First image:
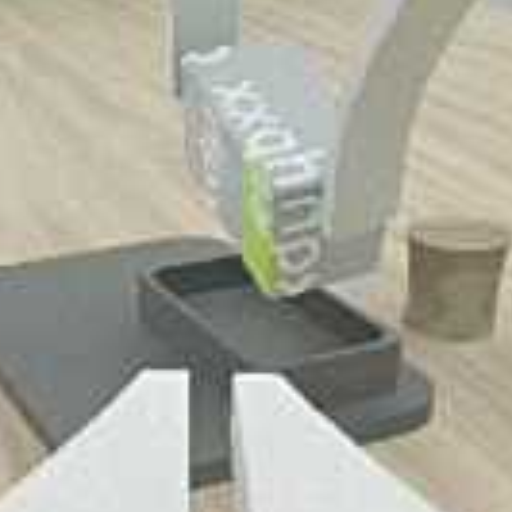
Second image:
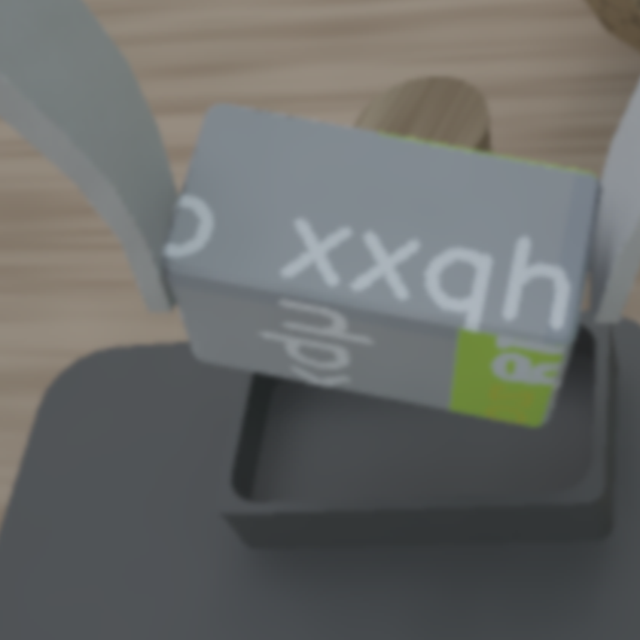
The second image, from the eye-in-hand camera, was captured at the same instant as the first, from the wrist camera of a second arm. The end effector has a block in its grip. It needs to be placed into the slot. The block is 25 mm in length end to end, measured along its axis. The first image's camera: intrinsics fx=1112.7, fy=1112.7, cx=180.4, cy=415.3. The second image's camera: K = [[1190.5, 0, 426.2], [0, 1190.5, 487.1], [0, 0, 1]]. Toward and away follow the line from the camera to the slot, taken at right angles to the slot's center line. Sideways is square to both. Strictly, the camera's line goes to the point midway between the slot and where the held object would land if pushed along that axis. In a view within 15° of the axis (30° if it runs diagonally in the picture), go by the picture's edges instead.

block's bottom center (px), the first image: [276, 213]
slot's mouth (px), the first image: [261, 302]
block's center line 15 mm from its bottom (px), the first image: [279, 150]
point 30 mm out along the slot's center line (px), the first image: [265, 161]
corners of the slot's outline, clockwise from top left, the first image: [144, 271], [259, 250], [394, 337], [262, 367]
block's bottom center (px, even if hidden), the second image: [385, 318]
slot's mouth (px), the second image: [411, 411]
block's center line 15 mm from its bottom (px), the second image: [385, 261]
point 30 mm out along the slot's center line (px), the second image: [351, 282]
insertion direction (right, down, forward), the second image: [0.24, 0.50, 0.83]
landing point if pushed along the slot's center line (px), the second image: [421, 397]
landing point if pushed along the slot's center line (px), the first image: [273, 302]
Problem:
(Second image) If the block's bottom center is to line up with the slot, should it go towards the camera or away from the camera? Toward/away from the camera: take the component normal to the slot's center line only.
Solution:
towards
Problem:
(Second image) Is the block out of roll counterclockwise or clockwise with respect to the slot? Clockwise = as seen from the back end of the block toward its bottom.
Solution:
clockwise
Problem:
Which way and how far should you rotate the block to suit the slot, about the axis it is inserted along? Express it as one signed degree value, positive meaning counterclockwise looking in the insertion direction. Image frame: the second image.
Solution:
+7°
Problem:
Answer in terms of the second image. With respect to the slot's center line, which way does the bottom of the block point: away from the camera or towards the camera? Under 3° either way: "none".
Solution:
away
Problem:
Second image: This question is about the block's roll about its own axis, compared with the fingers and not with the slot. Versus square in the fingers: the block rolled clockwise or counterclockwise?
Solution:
clockwise
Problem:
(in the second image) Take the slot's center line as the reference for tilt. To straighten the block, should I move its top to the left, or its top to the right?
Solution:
Top to the left
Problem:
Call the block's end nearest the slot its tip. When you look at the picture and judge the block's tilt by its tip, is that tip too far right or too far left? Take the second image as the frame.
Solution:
The tip is too far left.
